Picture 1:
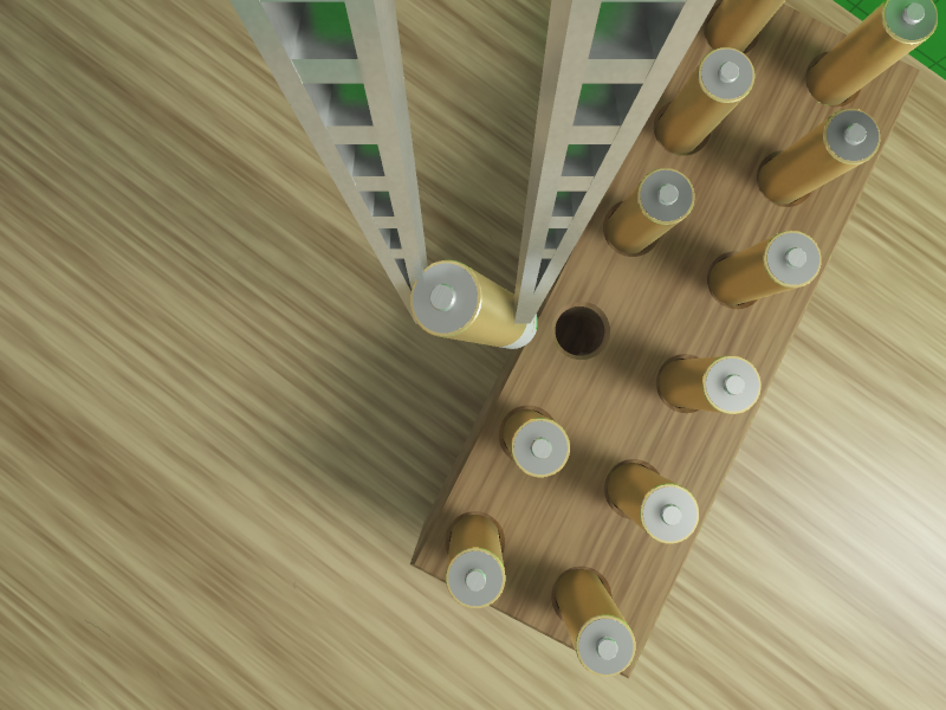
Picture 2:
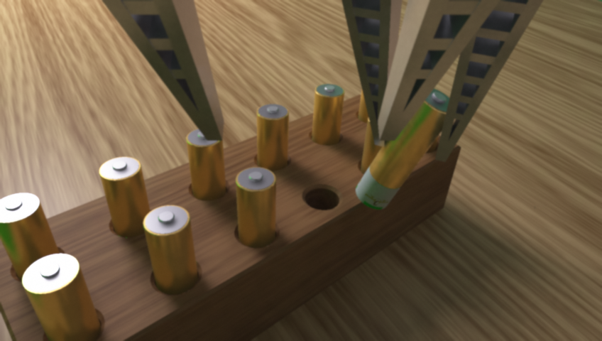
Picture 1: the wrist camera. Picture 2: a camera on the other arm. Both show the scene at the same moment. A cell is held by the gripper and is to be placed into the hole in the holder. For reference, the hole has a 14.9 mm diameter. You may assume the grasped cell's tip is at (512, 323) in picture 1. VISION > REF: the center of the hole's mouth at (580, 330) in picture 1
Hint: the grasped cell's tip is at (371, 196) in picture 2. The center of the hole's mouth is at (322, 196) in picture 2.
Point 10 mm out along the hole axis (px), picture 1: (588, 327)
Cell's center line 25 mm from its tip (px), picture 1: (485, 313)
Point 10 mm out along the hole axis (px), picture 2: (324, 178)
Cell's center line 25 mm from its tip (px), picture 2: (401, 152)
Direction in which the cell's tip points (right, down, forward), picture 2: [-0.35, 0.68, 0.64]
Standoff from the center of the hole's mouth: 8.4 mm
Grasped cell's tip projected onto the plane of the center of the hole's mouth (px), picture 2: (368, 212)
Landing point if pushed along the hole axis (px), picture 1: (510, 326)
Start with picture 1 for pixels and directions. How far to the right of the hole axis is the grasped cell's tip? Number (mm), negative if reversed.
-20.9
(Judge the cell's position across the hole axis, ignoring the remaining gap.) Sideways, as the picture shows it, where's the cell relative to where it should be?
Too far left
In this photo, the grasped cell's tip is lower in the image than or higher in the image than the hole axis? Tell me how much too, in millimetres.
1.2 mm higher
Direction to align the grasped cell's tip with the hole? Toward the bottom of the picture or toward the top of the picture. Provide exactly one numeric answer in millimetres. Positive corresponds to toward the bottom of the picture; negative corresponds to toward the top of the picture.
1.2
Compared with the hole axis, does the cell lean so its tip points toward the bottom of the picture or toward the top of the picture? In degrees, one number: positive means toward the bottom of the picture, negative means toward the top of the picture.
-0.7
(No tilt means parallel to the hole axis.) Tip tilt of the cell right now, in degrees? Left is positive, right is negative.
-19.2°
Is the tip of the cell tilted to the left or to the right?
The tip is tilted to the right.
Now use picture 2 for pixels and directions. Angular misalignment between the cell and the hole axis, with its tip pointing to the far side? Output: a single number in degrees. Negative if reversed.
3.8
